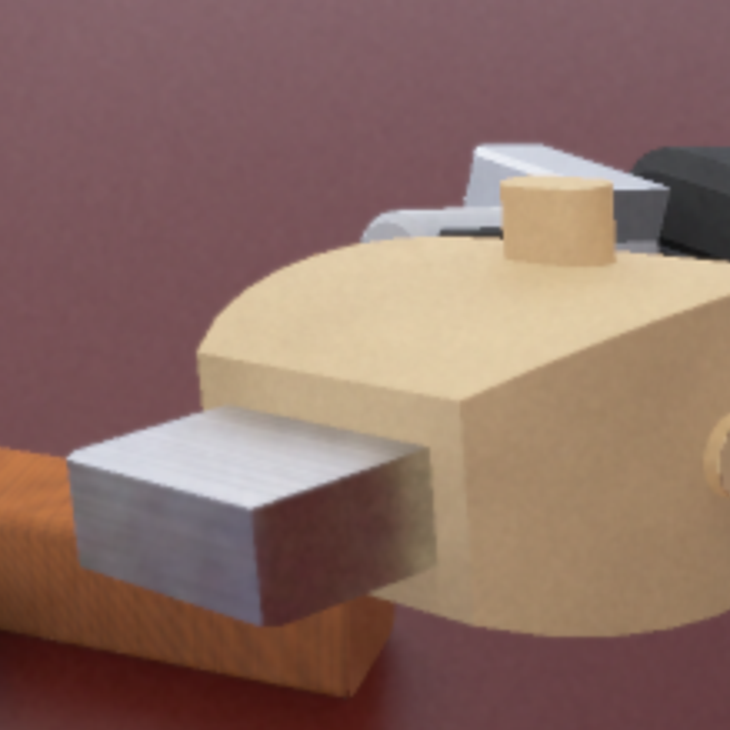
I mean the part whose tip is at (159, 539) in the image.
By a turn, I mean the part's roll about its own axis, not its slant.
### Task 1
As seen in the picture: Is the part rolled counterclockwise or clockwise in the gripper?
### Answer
Counterclockwise
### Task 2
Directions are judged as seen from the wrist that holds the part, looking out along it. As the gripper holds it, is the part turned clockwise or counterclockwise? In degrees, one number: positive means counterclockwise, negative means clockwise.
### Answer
-12
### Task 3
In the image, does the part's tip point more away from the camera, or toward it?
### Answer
Toward
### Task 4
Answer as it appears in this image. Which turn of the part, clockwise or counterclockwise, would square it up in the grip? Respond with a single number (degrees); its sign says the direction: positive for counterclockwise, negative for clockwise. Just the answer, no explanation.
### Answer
-12
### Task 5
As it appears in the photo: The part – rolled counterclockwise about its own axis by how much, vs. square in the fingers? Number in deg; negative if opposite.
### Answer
12
